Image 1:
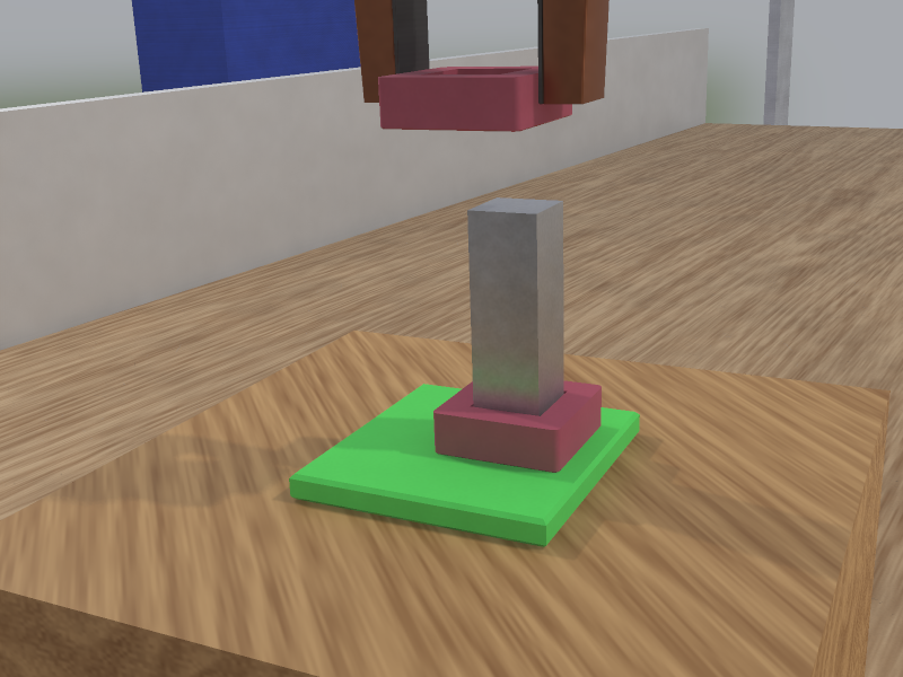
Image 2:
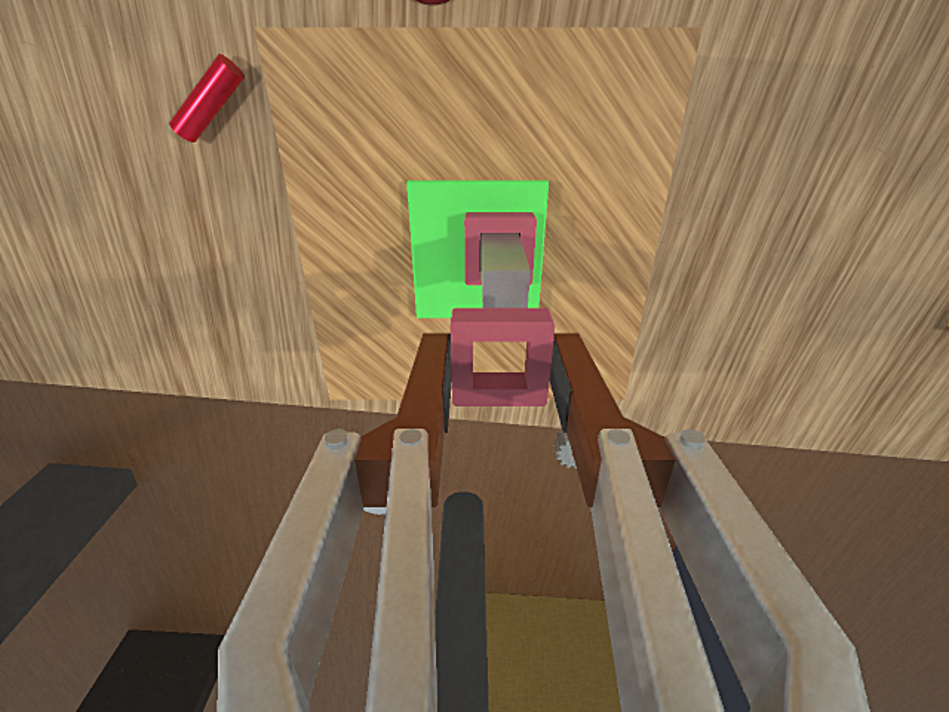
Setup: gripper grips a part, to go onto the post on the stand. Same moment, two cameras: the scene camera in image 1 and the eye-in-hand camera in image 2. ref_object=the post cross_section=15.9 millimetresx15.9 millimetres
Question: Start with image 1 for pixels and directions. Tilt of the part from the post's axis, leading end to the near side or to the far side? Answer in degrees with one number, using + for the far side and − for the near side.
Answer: 0
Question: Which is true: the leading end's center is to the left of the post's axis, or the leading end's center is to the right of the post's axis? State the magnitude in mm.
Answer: 7.4 mm left
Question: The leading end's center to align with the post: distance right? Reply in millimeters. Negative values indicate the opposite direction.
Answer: 7.4
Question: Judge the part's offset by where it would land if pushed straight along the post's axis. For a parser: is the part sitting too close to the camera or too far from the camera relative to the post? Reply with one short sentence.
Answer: It is too close to the camera.
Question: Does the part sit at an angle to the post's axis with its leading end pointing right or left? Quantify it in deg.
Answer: 0°
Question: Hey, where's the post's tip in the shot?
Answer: [516, 205]
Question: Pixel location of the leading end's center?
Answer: [479, 121]
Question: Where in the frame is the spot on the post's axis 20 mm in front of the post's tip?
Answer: [514, 111]
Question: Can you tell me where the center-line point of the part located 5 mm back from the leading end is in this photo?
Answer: [478, 96]
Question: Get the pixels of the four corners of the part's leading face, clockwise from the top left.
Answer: [377, 129], [445, 113], [574, 114], [519, 132]
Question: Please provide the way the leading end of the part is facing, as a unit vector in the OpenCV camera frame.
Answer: [0.03, 0.95, 0.30]
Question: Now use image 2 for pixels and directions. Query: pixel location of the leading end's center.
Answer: [499, 350]
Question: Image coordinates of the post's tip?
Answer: [505, 292]
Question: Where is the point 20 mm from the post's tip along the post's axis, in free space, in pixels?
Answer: [509, 317]
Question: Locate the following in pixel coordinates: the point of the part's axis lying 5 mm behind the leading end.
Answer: [500, 358]
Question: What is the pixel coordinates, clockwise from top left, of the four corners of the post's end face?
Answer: [483, 270], [530, 270], [527, 313], [482, 313]
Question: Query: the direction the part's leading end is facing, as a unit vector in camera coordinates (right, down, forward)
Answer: [0.00, -0.51, 0.86]
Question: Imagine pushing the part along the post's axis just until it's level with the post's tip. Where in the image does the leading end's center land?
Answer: [496, 323]
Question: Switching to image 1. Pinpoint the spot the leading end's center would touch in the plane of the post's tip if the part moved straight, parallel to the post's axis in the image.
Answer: [481, 215]
